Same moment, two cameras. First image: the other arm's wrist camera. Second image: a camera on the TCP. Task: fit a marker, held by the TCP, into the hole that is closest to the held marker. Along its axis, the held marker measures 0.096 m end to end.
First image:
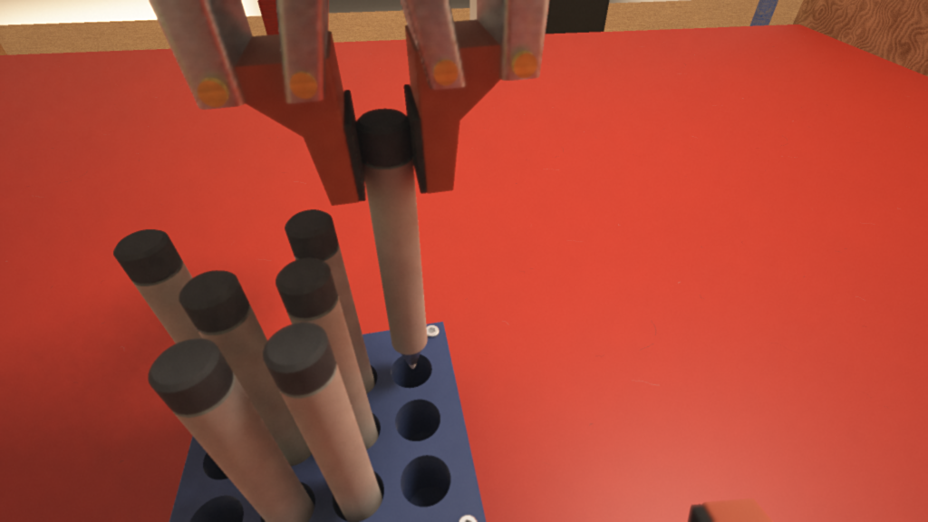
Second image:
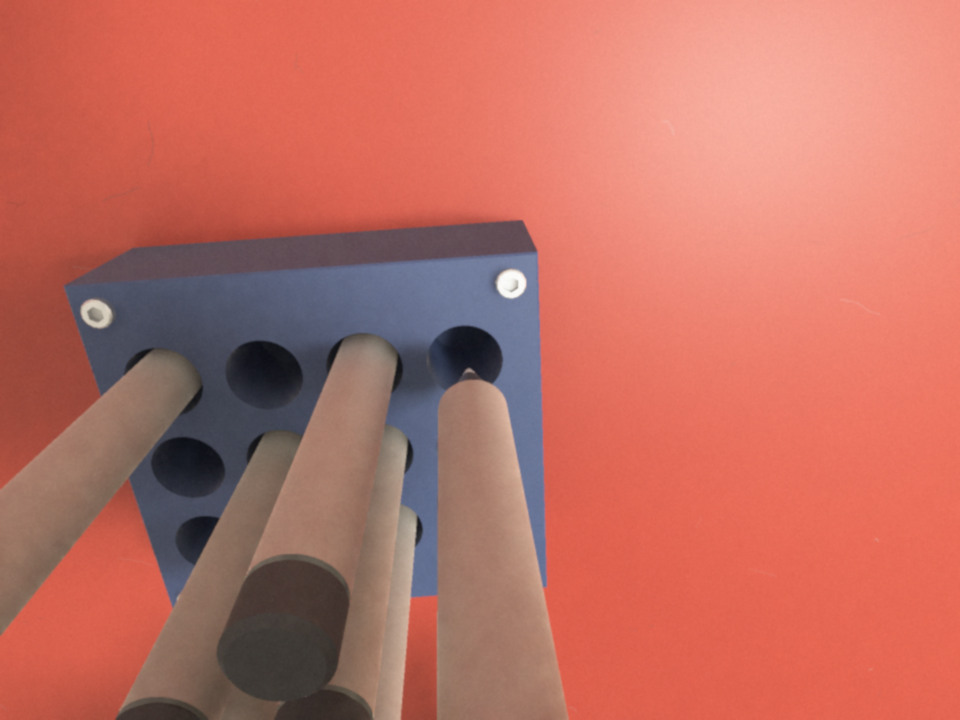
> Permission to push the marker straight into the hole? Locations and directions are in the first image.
Yes. It's lined up and straight, so guide it straight in.
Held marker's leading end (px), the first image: (412, 367)
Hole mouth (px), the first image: (411, 370)
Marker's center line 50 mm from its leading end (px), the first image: (400, 267)
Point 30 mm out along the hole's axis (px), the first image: (402, 316)
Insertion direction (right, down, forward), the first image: [0.02, 0.75, 0.66]
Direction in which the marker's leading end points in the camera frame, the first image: [0.00, 0.74, 0.67]
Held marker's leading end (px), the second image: (468, 371)
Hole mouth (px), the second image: (464, 361)
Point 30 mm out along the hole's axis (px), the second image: (468, 436)
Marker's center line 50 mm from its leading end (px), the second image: (484, 538)
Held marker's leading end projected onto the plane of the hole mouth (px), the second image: (468, 365)
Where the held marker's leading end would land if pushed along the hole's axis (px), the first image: (413, 372)
